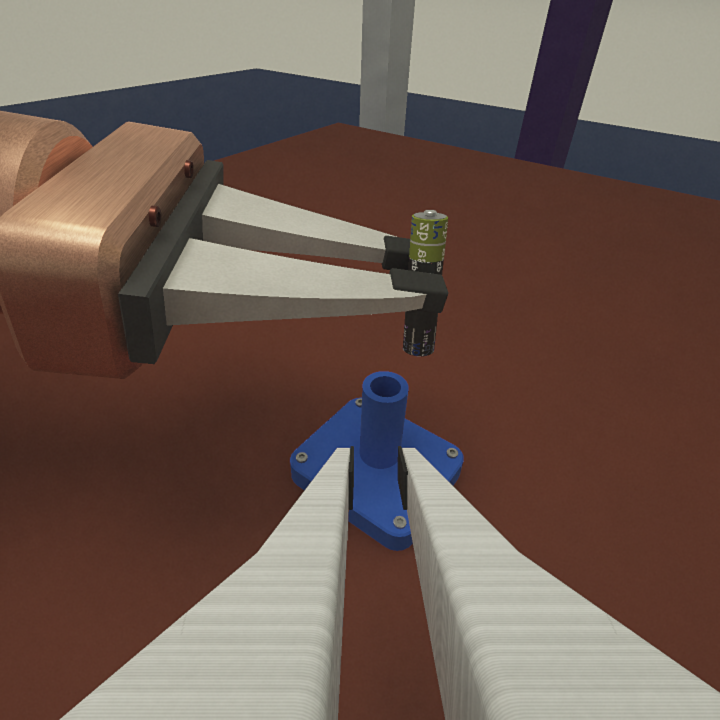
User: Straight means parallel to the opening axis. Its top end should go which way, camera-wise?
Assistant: Toward the camera.
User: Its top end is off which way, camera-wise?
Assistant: Away from the camera.
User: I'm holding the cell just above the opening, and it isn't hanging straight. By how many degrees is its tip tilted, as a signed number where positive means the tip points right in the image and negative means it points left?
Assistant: 2°
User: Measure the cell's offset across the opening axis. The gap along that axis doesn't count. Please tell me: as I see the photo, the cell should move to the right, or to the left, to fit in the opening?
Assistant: To the left
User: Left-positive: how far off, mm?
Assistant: -9.8 mm
